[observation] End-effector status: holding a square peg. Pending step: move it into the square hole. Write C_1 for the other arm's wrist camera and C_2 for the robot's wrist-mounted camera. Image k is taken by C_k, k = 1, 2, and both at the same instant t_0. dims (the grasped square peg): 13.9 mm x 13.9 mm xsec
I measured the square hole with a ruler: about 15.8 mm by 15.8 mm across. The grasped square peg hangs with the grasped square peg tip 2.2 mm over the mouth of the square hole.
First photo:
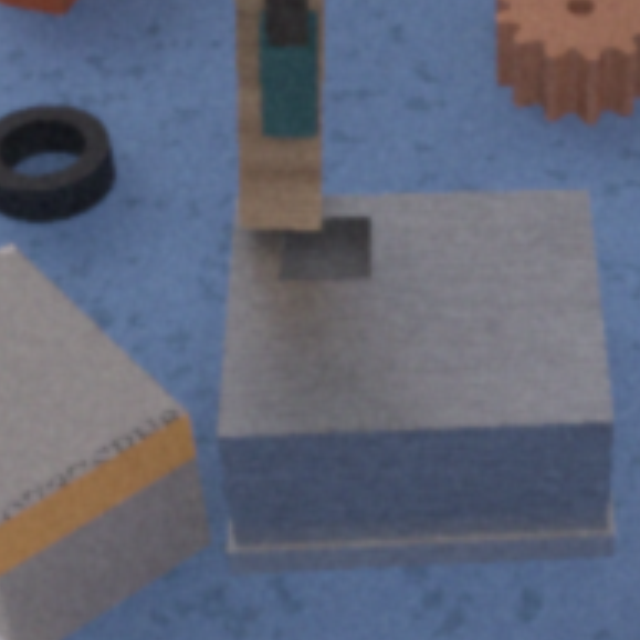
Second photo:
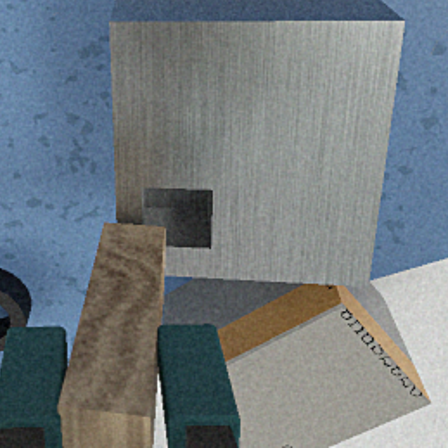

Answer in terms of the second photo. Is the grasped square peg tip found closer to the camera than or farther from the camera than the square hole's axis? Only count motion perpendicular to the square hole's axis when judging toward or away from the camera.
farther
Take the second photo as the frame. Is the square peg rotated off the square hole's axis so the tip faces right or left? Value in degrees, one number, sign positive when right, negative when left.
+2
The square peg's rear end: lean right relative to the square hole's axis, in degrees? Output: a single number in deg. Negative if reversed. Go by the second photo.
-2
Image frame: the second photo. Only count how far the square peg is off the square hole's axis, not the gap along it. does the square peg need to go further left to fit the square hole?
no
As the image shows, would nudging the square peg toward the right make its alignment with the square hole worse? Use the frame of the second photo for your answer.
No
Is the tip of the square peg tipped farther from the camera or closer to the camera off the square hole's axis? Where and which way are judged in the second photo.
farther
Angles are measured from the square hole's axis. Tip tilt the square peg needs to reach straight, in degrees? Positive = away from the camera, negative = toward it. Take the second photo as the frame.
-4°
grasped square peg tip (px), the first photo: (282, 203)
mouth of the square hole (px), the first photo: (326, 248)
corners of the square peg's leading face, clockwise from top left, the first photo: (244, 177), (322, 180), (320, 230), (239, 227)
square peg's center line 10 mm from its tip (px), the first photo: (281, 158)
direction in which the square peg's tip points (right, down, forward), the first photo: [-0.13, 0.73, 0.67]
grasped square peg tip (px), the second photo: (134, 251)
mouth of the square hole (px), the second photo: (176, 218)
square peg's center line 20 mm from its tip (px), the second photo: (125, 312)
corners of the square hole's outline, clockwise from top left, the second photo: (141, 187), (213, 189), (211, 248), (142, 245)
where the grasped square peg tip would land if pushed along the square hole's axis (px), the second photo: (134, 244)
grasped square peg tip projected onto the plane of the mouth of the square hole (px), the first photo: (283, 212)
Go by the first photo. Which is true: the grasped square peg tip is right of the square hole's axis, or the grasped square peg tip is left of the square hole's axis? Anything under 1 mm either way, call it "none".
left
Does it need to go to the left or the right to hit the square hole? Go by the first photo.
right
